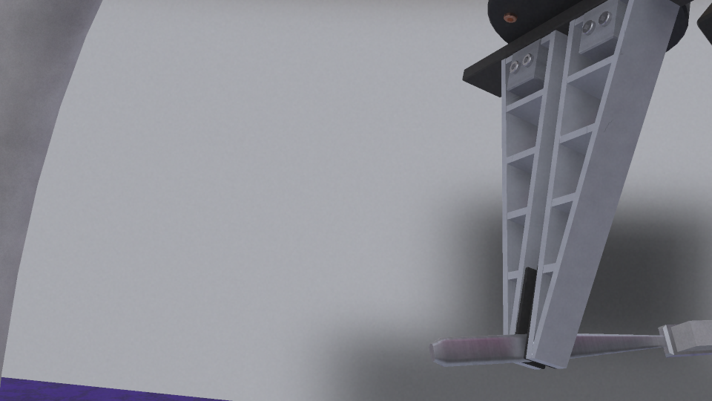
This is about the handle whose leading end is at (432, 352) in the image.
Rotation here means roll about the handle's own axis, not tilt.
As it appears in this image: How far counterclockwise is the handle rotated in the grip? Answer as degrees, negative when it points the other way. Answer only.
11
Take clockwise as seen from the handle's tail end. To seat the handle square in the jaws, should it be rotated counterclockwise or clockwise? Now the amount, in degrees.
11 degrees counterclockwise
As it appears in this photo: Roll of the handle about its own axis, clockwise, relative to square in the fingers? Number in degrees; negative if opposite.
-11
